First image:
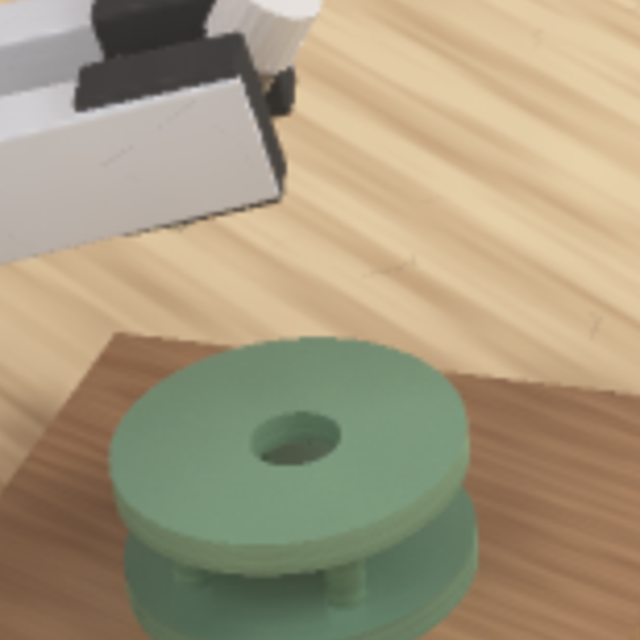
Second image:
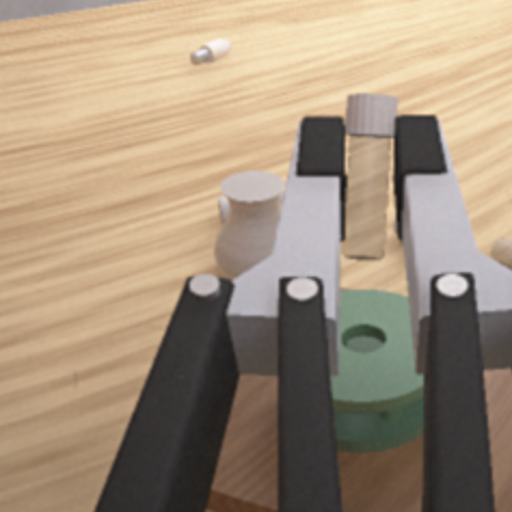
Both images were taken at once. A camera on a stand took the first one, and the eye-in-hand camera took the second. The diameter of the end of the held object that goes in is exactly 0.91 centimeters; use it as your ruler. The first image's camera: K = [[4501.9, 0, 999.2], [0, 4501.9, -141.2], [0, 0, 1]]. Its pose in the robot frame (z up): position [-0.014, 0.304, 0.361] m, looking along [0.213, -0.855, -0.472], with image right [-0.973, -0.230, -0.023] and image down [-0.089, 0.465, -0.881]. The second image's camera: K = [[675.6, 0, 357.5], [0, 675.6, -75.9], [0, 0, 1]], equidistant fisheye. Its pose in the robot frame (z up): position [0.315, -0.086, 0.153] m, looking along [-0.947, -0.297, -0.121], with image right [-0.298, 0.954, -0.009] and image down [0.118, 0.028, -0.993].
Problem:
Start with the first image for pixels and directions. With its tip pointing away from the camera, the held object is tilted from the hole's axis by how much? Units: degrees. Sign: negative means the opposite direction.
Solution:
9

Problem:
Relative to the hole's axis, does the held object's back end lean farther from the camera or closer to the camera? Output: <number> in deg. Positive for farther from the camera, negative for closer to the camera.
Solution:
-9

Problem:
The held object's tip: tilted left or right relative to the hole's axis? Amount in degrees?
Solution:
left, 28 deg

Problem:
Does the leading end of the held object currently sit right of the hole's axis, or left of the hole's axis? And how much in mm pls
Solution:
left, 12.5 mm

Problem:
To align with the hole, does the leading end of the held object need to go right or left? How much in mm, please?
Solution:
right, 12.5 mm
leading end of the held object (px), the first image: [162, 207]
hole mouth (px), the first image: [295, 438]
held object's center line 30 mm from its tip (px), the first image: [259, 23]
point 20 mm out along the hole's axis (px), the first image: [279, 306]
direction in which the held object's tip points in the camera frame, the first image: [-0.47, 0.76, 0.45]
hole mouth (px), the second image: [363, 338]
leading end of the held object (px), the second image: [363, 258]
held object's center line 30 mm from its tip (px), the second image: [371, 122]
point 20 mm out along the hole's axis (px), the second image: [363, 278]
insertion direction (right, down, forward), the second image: [0.01, 0.99, 0.12]
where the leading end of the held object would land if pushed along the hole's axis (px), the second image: [363, 371]
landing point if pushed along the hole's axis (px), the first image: [193, 444]

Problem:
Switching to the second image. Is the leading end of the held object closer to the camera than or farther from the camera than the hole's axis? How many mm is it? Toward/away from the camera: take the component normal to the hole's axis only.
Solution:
closer, 12.7 mm

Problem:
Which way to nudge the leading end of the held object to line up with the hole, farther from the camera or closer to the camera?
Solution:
farther

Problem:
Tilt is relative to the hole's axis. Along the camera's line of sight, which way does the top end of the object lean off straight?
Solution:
Away from the camera

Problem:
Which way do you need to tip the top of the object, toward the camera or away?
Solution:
toward
